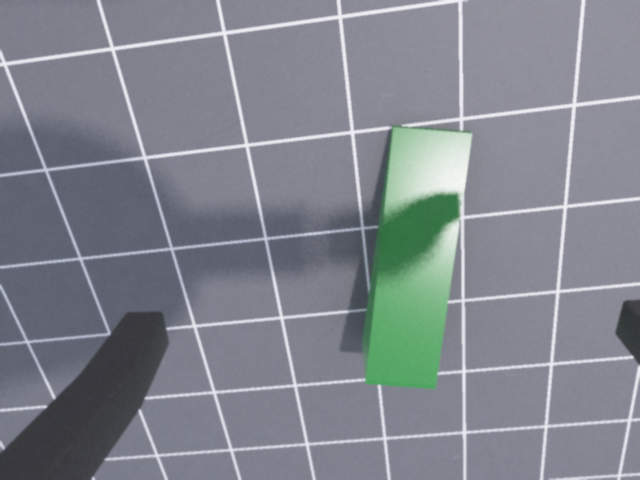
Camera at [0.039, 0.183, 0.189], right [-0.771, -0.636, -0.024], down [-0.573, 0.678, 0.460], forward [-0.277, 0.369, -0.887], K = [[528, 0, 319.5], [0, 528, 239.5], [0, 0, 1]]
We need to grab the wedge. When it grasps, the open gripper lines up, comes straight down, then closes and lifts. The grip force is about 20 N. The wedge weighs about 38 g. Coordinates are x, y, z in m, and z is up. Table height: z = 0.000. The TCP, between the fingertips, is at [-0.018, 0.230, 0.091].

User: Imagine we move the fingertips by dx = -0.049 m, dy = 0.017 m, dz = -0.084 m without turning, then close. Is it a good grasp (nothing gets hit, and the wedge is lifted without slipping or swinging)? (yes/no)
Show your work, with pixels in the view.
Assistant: Open fingertips: [302, 292] and [557, 285]
Their height above the table: 0.007 m
Way in: clear.
The fingers overlap it by 0.014 m from their tips.
Width at the pads: 0.028 m
Once gripped, the pads press on it head-on.
Weight: about 38 g
Center of mass: [408, 287], 0.003 m horizontally from the middle of where it's gripped
The pads can hold that.
Answer: yes

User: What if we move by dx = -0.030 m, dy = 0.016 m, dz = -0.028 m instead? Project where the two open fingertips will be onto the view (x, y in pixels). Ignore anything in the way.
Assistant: [246, 356] and [588, 349]

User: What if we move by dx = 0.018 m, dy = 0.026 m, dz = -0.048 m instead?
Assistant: [115, 258] and [438, 249]

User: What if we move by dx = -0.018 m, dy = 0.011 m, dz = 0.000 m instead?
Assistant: [206, 393] and [628, 385]

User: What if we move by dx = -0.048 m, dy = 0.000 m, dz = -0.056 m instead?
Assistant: [325, 303] and [625, 296]
